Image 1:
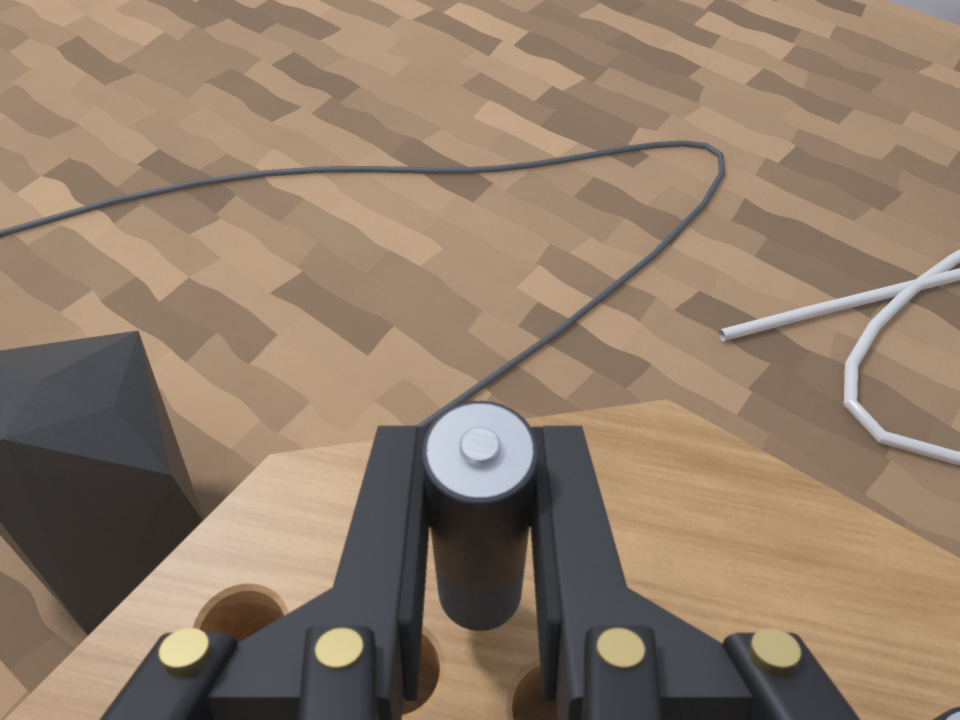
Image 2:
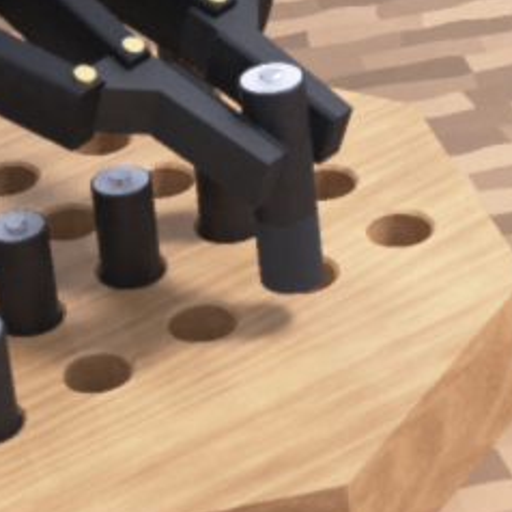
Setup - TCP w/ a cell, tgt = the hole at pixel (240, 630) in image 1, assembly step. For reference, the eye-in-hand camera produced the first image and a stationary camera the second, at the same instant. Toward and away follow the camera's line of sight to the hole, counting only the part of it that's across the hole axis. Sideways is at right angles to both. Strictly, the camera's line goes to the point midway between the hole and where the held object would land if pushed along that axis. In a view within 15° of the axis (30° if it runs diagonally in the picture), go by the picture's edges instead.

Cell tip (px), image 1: (480, 589)

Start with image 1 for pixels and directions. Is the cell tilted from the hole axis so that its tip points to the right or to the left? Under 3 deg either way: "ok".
ok
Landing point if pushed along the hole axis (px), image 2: (295, 316)
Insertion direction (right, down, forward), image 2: [0.13, 0.84, 0.53]
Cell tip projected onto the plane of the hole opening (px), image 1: (480, 611)
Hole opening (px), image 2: (398, 227)
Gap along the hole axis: 10.4 mm
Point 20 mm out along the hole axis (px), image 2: (395, 154)
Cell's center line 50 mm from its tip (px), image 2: (271, 77)
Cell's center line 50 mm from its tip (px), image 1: (479, 448)

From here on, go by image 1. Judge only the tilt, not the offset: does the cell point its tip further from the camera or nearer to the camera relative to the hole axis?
Further

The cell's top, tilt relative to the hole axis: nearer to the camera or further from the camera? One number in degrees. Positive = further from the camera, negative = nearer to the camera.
-2
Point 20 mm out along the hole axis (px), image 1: (212, 587)

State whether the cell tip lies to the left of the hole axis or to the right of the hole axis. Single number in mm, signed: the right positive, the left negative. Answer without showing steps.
40.7

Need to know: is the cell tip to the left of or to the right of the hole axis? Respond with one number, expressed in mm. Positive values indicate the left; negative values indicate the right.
-40.7
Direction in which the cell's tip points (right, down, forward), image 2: [0.15, 0.85, 0.51]
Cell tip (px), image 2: (292, 278)

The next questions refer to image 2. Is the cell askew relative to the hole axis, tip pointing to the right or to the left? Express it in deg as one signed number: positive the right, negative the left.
2

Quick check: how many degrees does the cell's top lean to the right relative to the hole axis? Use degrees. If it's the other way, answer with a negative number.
-2
